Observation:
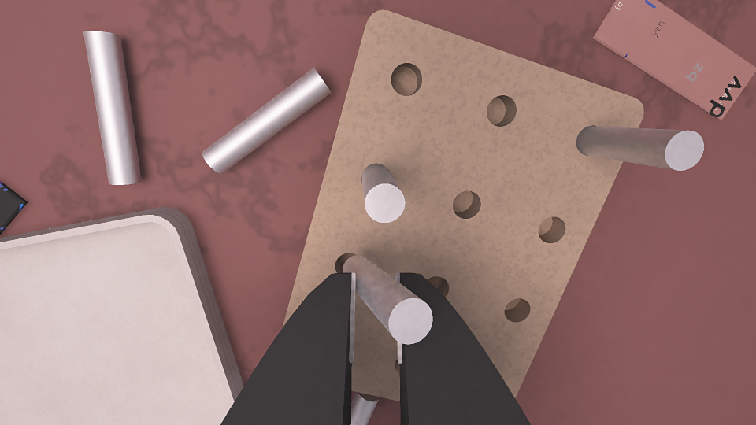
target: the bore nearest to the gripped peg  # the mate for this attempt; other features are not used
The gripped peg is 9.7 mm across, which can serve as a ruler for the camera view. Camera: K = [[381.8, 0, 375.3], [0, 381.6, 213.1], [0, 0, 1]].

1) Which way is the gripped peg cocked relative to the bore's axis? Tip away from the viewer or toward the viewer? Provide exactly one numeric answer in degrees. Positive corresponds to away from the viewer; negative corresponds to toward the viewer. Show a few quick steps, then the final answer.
Tip at [357, 269]
30 mm back along its center line: [385, 296]
If it were straight, that would be at [358, 317]
The difference has a component of 18.3 px toward the viewer
At about 3.65 px/mm, that's 18.3 / 3.65 = 5.0 mm
Its tail end leans asin(5.0 / 30) = 10° that way, so its tip points away from the viewer
Final answer: 10

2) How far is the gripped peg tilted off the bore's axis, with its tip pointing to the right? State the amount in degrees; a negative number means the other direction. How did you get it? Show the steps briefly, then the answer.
Tip at [357, 269]
30 mm back along its center line: [385, 296]
If it were straight, that would be at [358, 317]
The difference has a component of 27.0 px to the right
At about 4.02 px/mm, that's 27.0 / 4.02 = 6.7 mm
Its tail end leans asin(6.7 / 30) = 13° that way, so its tip points to the left
Final answer: -13

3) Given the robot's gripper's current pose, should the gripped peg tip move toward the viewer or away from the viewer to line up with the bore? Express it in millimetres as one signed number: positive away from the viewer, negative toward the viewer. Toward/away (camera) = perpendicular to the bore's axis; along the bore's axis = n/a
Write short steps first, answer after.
Tip at [357, 269], bore at [349, 266]
Gap along the axis ≈ 11.7 mm
Pushed straight in, it lands at [356, 256]
Its miss has a component of 9.2 px toward the viewer
Scale that way ≈ 2.64 px/mm
Offset = 9.2 / 2.64 = 3.5 mm
Final answer: 3.5

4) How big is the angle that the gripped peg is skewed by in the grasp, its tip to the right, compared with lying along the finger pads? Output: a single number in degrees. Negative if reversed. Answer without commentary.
-16
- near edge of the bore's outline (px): [349, 252]
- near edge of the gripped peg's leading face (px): [356, 255]
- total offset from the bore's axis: 4.4 mm
